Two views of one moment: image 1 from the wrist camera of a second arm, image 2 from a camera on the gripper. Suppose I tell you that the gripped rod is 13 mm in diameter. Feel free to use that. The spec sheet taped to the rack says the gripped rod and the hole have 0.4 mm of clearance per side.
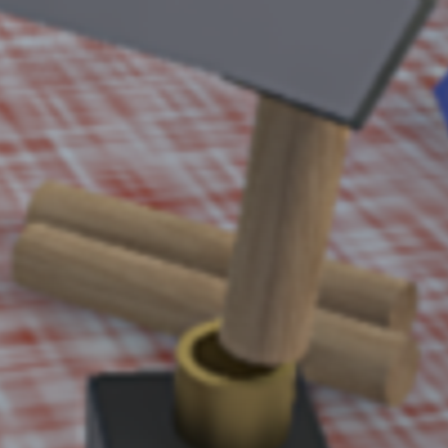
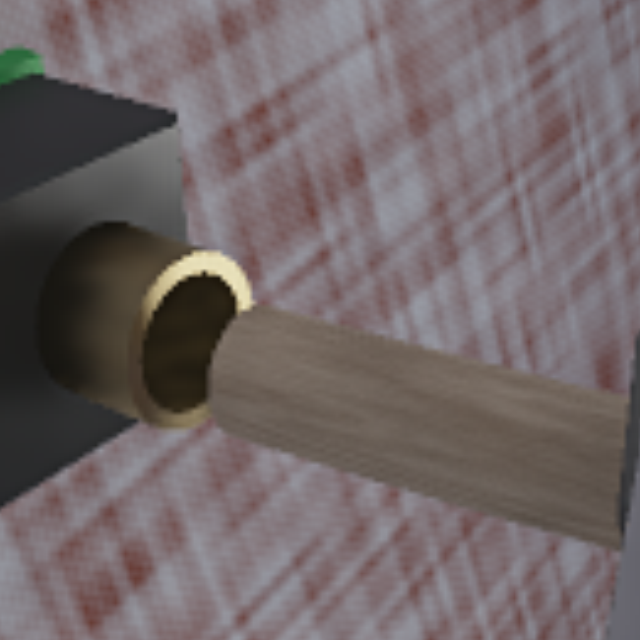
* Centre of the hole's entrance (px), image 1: (236, 353)
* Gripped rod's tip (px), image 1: (263, 339)
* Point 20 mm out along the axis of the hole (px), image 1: (245, 236)
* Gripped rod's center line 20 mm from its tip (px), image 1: (285, 218)
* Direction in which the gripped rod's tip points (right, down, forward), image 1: [-0.15, 0.83, 0.55]
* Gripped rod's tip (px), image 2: (250, 370)
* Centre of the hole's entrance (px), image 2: (192, 342)
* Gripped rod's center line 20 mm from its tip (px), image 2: (427, 421)
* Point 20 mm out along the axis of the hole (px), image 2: (355, 402)
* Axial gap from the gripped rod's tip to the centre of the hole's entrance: 4.4 mm
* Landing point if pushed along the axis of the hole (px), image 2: (216, 358)
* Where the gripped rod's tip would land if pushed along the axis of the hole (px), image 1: (261, 364)
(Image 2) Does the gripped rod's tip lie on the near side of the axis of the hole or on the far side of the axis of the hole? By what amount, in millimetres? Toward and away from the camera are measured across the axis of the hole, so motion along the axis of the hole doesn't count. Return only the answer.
4.3 mm to the far side
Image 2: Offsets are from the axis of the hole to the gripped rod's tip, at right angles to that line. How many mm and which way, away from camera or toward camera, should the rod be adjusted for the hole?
4.3 mm toward the camera.
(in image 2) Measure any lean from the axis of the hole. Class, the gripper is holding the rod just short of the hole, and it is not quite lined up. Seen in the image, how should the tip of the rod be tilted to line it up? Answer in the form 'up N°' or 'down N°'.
up 3.4°
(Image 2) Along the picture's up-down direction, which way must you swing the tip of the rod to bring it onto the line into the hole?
Upward
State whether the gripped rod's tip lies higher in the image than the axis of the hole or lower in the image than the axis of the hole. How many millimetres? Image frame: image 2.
0.6 mm lower
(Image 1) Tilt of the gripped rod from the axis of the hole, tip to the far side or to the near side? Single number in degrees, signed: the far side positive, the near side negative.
-1.7
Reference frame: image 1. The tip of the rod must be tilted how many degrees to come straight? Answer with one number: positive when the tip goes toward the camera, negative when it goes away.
-1.7°
